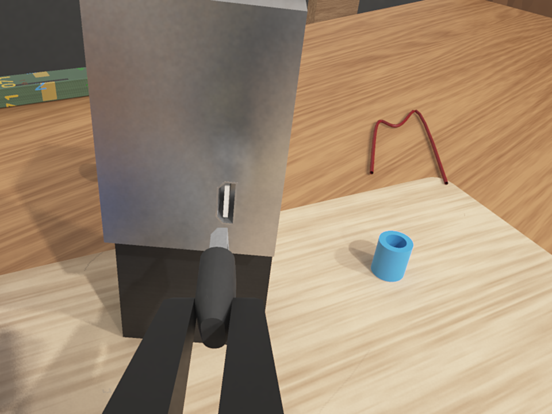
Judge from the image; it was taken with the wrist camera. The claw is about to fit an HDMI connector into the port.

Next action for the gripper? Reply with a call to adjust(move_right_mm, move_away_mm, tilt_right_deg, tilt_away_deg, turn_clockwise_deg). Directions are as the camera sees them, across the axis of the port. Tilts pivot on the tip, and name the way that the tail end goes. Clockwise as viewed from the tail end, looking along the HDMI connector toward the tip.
adjust(-0.3, -1.8, -2, 0, 6)
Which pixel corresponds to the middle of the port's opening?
(226, 203)
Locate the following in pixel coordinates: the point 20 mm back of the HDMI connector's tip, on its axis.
(216, 301)
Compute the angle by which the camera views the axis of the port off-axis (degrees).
35
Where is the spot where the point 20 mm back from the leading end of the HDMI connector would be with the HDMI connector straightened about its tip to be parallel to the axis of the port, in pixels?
(212, 300)
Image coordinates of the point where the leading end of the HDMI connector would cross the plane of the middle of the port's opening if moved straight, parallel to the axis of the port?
(226, 208)
